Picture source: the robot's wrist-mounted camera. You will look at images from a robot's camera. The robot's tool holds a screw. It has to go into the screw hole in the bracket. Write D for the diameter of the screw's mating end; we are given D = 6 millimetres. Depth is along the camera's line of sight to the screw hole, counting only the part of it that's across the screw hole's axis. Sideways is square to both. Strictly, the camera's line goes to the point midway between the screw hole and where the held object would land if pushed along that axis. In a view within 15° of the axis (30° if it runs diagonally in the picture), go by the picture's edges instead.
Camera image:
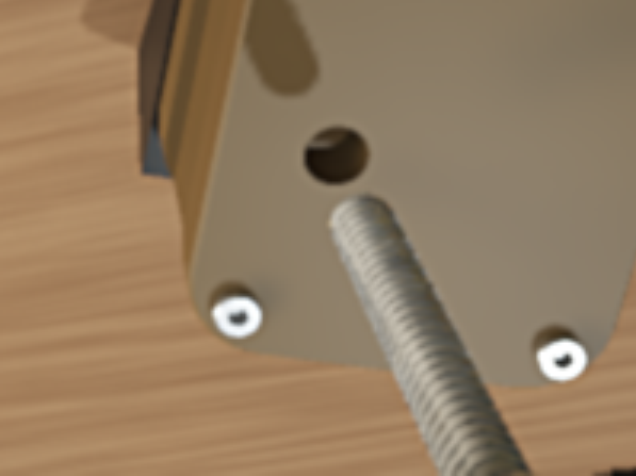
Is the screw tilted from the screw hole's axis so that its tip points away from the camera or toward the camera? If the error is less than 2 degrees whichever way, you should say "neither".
neither
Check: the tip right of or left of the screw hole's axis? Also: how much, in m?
0.0001 m left
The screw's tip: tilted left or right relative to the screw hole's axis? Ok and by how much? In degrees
2 degrees left
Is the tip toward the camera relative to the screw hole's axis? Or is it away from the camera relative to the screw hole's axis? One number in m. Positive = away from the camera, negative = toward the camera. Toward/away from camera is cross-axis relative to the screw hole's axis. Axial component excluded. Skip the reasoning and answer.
-0.0007
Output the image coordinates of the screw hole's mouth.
[336, 156]
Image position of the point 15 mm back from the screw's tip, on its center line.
[415, 331]
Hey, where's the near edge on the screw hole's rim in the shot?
[325, 128]
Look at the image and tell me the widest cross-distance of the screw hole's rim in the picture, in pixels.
67
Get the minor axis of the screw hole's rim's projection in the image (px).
59
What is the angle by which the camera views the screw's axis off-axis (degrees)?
36
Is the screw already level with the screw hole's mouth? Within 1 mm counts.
No
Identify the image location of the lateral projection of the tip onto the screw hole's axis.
[365, 226]
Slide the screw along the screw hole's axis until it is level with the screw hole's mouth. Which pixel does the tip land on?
[333, 150]
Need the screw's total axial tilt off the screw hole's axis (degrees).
3
